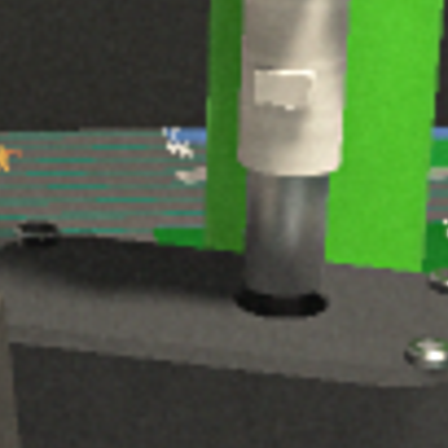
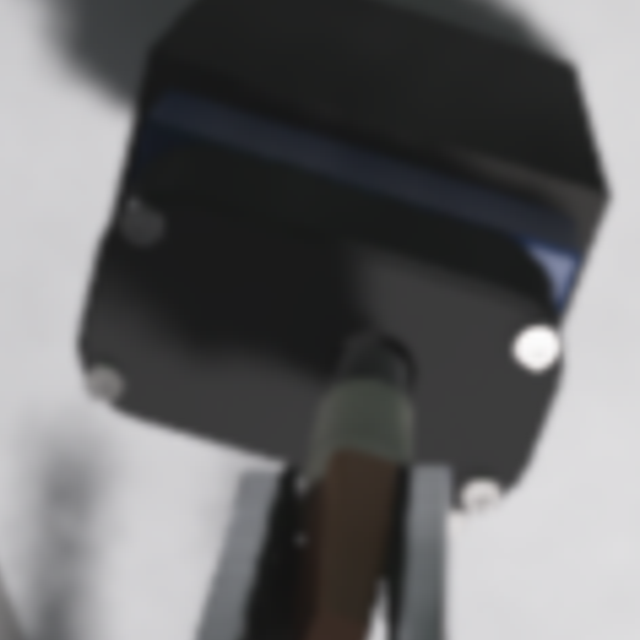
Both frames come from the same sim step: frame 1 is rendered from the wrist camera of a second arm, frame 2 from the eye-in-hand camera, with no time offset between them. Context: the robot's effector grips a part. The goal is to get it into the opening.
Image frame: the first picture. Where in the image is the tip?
(283, 281)
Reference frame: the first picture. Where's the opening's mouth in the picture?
(282, 300)
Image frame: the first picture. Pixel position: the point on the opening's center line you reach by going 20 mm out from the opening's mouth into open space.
(289, 145)
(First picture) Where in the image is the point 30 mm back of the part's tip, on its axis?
(294, 44)
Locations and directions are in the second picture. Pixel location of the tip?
(371, 377)
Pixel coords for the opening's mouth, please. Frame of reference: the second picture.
(372, 371)
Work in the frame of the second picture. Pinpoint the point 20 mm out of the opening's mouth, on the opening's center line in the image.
(363, 430)
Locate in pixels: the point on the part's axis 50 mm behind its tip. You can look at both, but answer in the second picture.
(346, 549)
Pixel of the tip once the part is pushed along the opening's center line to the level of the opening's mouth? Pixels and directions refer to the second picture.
(372, 371)
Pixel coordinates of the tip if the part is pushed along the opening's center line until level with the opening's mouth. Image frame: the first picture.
(282, 300)
